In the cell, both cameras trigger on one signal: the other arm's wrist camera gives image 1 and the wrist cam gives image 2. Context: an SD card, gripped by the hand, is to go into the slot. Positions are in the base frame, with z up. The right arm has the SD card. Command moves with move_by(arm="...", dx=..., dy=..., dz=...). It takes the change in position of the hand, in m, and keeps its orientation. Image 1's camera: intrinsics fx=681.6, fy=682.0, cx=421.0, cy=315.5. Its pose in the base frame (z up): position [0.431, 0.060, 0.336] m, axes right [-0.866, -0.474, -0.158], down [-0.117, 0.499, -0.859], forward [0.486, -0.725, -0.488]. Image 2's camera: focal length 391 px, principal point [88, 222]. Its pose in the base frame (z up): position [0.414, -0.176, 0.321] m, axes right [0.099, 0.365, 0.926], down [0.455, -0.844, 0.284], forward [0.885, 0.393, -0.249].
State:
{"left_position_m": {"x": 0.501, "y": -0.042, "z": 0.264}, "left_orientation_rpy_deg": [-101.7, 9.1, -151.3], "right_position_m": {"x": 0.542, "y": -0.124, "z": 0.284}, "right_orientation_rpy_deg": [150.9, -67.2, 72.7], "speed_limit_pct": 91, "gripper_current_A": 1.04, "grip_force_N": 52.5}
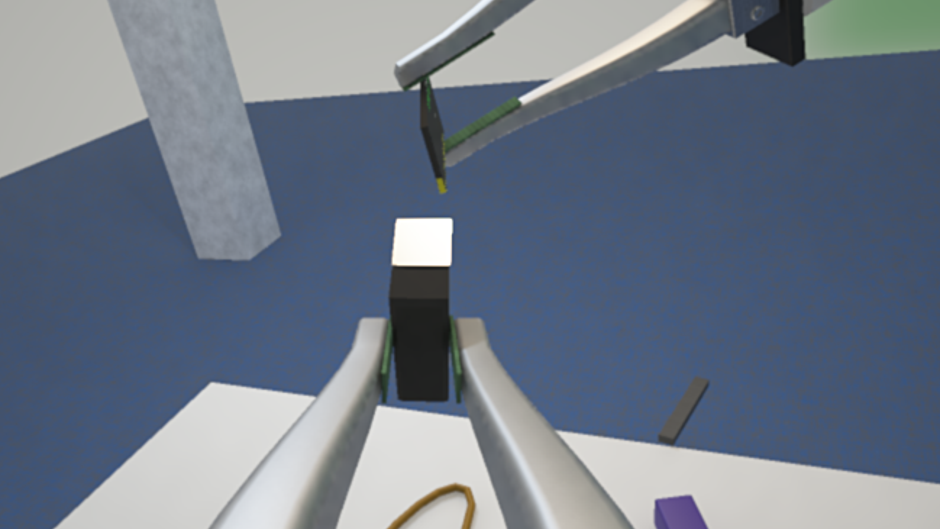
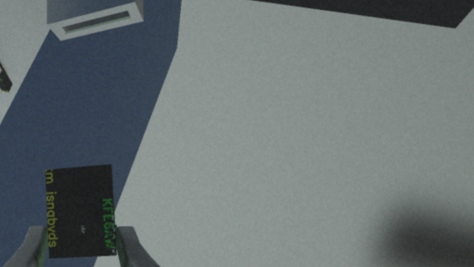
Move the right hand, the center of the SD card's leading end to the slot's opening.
move_by(arm="right", dx=-0.021, dy=0.048, dz=-0.010)

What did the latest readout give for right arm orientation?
[150.9, -67.2, 72.7]

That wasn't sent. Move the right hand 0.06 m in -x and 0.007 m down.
move_by(arm="right", dx=-0.060, dy=0.000, dz=-0.007)
